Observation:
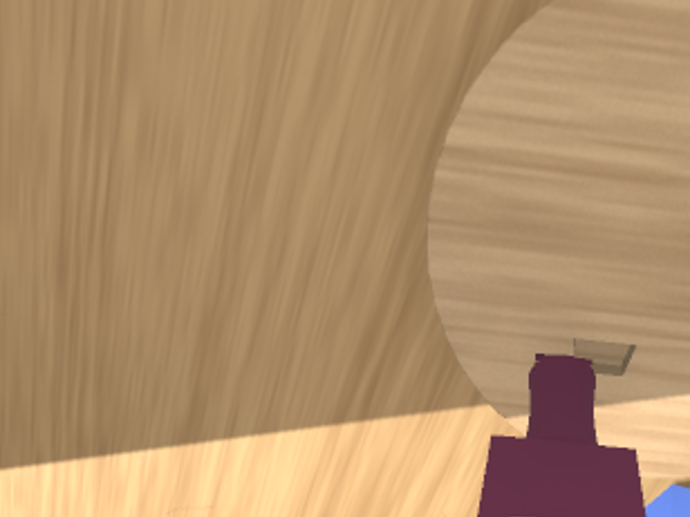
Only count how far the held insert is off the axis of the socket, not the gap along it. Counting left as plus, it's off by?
8.5 mm
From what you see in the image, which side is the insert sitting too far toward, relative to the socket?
The left
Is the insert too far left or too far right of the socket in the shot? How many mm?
Left, 8.5 mm
